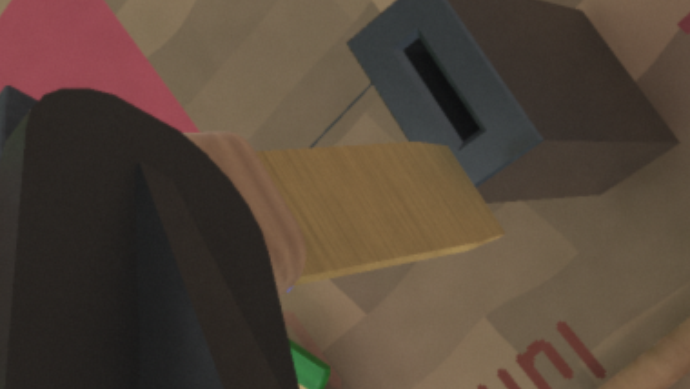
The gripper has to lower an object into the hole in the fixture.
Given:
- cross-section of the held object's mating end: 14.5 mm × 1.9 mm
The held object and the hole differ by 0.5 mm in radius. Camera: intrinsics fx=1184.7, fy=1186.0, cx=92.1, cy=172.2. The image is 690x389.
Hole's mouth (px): (437, 88)
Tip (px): (473, 191)
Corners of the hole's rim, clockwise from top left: (399, 50), (416, 36), (477, 128), (460, 141)
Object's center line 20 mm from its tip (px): (388, 202)
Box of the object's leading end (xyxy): [441, 145, 505, 237]
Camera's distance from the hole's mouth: 16.8 cm
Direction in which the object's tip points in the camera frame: [0.71, -0.05, 0.71]
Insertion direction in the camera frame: [0.67, -0.01, 0.74]
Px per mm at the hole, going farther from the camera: 6.9
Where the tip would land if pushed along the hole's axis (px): (503, 189)
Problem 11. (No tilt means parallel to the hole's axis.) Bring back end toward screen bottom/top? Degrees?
Toward screen top, 2.3°
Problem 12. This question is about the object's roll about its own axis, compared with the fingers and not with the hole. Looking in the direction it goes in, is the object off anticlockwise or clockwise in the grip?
clockwise
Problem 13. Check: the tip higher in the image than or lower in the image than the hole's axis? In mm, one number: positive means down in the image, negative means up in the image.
13.2
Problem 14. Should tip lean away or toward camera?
away
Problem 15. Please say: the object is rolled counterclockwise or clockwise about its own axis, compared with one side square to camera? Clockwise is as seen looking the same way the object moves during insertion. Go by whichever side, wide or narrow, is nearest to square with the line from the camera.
Counterclockwise
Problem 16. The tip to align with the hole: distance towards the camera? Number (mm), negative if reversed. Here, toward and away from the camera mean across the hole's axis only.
-9.6
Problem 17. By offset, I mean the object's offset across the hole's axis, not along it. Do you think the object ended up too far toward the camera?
Yes
